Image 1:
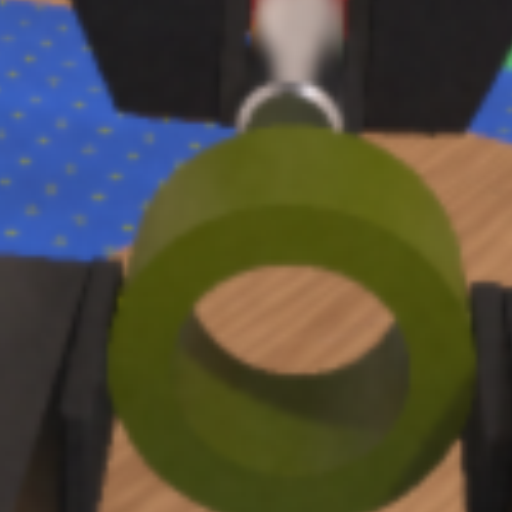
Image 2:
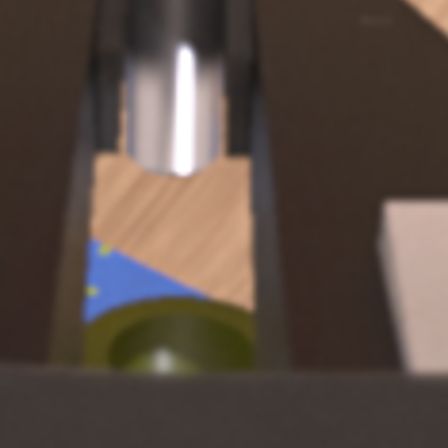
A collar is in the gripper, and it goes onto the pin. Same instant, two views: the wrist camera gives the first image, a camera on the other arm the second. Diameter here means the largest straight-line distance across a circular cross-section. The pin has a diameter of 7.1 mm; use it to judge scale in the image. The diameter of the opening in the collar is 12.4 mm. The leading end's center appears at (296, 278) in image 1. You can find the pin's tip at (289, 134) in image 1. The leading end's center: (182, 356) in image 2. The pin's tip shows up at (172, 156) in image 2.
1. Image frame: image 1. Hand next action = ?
It's lined up and straight, so guide it straight on.
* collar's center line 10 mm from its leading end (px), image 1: (291, 355)
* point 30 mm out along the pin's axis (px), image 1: (273, 330)
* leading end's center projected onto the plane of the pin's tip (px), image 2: (186, 148)
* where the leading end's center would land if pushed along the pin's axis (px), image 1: (303, 152)
